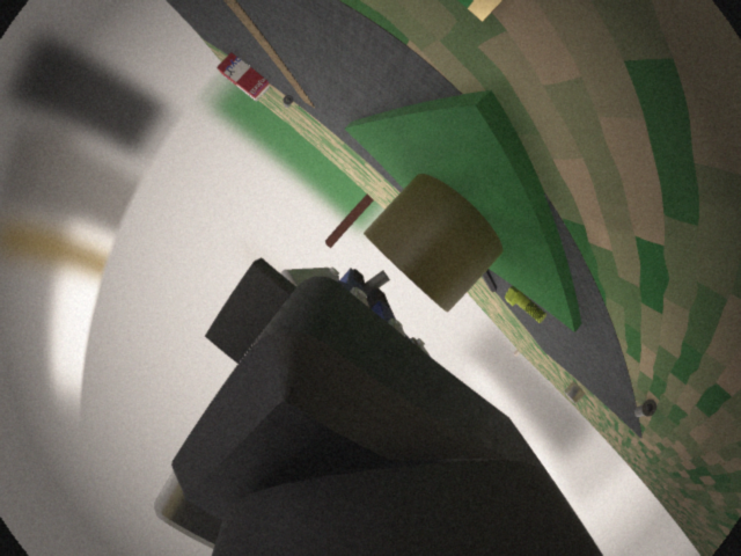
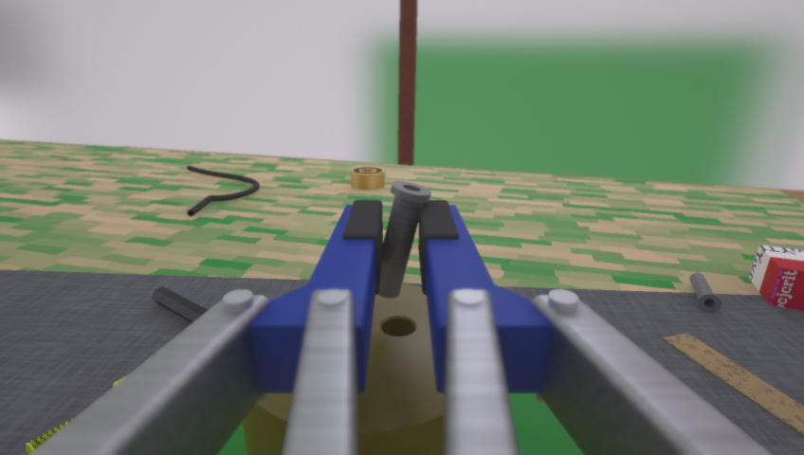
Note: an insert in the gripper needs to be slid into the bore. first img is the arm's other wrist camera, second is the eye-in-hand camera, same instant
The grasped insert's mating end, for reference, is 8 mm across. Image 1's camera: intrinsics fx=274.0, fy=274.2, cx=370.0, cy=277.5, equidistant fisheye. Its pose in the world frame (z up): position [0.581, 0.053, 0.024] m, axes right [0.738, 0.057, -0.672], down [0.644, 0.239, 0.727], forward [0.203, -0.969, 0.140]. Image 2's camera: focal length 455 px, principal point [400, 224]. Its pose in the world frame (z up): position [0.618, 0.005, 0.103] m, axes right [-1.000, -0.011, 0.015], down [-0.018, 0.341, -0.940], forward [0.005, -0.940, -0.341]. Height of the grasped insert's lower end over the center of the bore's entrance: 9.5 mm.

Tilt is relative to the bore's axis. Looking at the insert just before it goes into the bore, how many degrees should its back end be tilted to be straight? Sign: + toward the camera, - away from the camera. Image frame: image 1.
-4°
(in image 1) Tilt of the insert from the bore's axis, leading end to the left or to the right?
right
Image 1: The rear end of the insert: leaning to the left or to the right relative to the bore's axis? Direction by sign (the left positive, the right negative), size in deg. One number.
12
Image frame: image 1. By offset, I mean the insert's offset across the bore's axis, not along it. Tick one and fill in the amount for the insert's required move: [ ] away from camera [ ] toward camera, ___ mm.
Toward camera, 4.1 mm
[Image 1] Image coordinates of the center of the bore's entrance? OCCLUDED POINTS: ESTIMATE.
[393, 260]
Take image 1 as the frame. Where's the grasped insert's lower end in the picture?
[386, 274]
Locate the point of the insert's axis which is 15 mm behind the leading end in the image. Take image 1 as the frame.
[367, 288]
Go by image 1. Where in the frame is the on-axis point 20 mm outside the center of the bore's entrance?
[371, 284]
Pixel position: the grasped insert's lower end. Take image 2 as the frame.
[386, 290]
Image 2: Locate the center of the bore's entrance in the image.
[398, 325]
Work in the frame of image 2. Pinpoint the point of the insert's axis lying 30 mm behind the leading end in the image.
[410, 193]
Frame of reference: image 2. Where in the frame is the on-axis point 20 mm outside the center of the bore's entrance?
[399, 262]
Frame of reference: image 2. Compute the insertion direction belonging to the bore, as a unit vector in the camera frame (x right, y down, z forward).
[-0.02, 0.94, 0.34]
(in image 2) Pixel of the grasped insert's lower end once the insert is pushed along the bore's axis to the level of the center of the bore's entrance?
[385, 319]
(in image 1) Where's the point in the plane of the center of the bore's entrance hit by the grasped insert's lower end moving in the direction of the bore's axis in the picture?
[397, 263]
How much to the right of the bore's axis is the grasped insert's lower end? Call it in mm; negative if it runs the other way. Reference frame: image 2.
-3.7
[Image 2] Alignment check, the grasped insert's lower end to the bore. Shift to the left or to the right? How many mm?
right, 3.7 mm
